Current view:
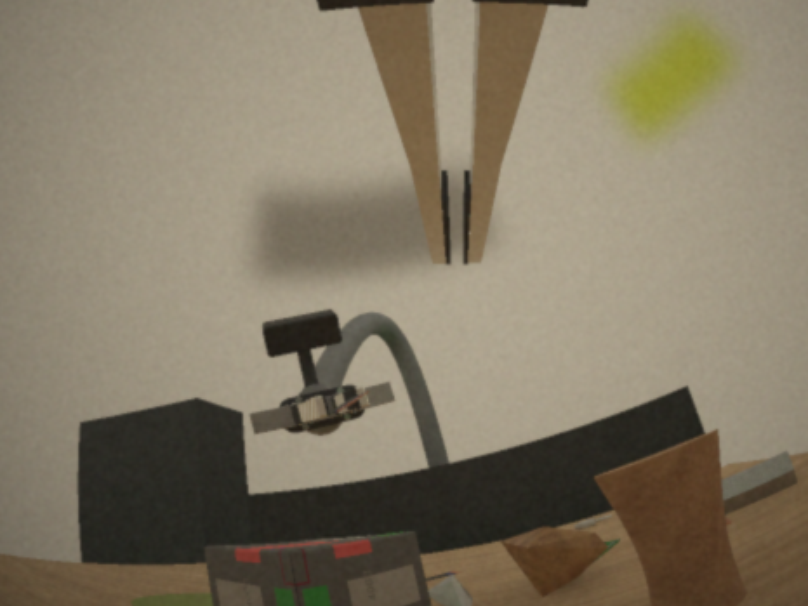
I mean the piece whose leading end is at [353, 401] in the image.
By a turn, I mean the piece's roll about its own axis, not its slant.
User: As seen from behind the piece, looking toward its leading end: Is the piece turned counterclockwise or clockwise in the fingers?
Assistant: Clockwise

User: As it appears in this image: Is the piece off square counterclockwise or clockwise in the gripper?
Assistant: Counterclockwise

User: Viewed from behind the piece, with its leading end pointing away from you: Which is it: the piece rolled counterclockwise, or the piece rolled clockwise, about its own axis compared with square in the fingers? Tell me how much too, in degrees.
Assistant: Clockwise, 19 degrees

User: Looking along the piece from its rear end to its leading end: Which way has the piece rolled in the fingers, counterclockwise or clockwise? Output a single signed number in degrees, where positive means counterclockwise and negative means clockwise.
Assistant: -19
